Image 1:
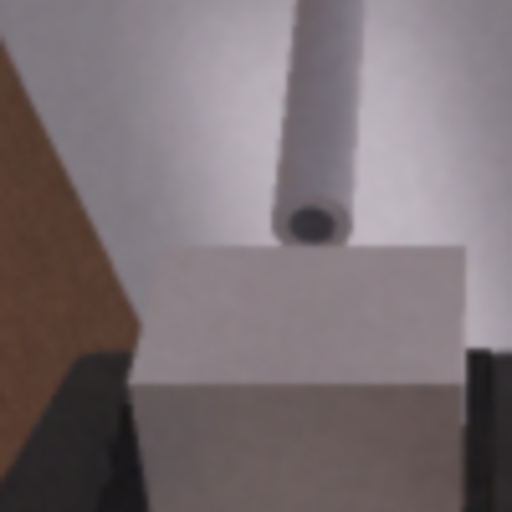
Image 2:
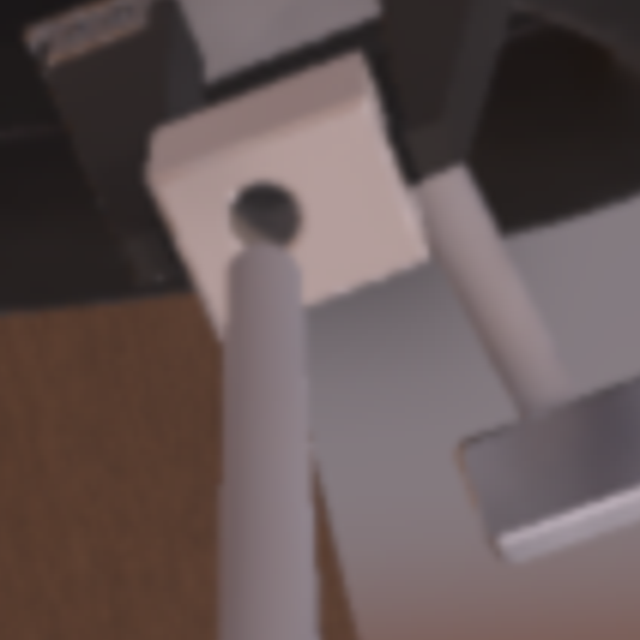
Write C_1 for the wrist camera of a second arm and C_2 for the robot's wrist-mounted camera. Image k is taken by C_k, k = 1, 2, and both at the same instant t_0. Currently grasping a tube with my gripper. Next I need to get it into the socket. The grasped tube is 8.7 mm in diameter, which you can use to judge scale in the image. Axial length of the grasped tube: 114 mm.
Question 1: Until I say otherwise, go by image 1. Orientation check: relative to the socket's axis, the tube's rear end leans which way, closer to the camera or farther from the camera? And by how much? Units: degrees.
4° closer
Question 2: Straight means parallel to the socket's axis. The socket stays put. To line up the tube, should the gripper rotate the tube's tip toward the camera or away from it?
Rotate the tip 4° toward the camera.
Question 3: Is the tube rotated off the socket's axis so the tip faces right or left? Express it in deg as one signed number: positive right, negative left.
+2
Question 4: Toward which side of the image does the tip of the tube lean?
Right
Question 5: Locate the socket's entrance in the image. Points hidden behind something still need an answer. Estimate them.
[295, 344]
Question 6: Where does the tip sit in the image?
[311, 225]
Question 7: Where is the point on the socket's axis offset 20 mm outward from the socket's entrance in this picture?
[312, 229]
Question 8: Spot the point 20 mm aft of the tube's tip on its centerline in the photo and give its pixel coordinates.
[321, 117]
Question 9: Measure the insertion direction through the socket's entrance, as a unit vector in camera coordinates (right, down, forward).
[0.00, 0.64, -0.77]
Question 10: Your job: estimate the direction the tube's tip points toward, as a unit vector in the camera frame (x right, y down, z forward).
[0.02, 0.69, -0.72]
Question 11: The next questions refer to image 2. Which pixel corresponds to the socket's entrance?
[264, 220]
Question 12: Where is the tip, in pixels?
[263, 279]
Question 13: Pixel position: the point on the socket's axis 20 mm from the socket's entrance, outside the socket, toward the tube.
[264, 276]
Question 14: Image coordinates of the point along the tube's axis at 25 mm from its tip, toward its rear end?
[265, 378]
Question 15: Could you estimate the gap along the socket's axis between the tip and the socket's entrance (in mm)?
20.7
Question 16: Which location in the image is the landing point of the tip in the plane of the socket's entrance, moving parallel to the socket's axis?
[263, 220]
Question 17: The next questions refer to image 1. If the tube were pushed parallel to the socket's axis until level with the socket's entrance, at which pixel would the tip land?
[294, 344]
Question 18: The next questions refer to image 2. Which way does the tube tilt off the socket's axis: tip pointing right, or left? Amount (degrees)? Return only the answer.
0°
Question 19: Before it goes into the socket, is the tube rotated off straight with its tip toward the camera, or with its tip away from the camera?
It's rotated with its tip toward the camera.
